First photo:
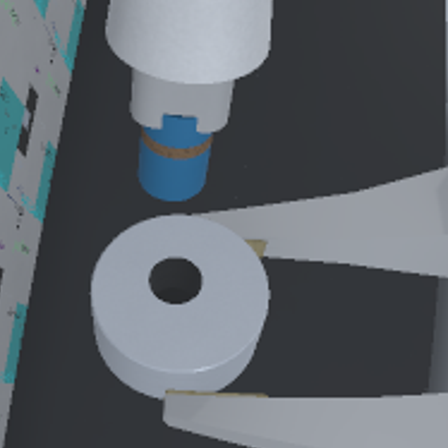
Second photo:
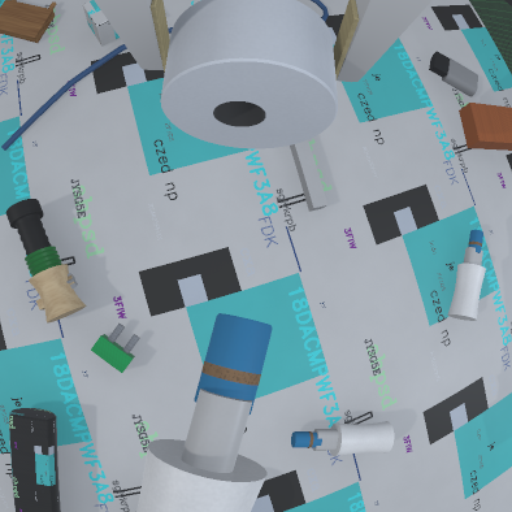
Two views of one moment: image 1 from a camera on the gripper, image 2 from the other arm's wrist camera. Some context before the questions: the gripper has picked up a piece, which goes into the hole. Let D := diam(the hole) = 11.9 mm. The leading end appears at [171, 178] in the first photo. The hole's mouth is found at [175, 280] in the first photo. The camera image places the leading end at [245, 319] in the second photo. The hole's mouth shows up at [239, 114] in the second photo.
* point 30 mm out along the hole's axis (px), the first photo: [181, 206]
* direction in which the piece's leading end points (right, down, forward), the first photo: [-0.05, 0.76, 0.64]
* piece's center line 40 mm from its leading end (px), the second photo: [194, 503]
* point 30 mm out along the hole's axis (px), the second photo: [231, 247]
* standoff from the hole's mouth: 44 mm
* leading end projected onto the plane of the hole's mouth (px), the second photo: [255, 120]
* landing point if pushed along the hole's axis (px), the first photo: [164, 294]
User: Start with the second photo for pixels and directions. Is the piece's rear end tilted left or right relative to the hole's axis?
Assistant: left
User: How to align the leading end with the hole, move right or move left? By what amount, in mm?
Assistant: left, 4 mm
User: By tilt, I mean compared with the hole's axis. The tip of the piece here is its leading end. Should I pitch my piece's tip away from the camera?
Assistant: No.
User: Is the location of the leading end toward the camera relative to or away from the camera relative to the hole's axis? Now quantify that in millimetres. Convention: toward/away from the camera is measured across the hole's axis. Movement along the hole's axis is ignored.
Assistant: away, 2 mm
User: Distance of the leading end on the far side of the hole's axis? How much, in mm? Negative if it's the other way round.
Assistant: 2
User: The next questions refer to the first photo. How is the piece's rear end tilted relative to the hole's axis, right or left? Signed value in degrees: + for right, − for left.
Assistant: 2
